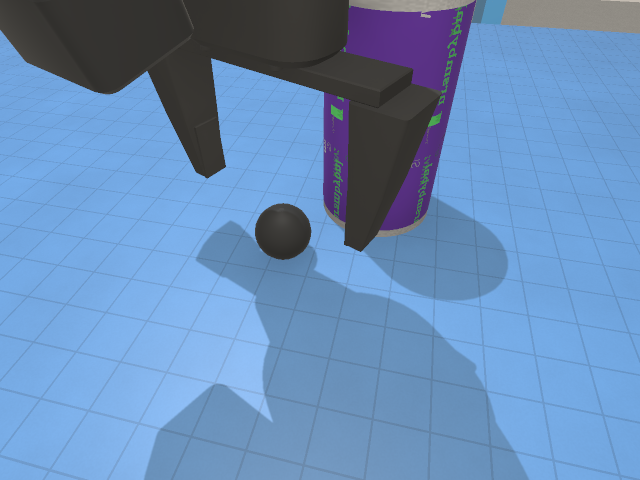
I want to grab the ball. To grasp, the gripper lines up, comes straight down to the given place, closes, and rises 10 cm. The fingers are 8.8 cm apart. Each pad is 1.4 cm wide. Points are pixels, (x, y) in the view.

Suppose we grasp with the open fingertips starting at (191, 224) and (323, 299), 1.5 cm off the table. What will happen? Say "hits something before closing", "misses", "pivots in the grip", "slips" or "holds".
misses
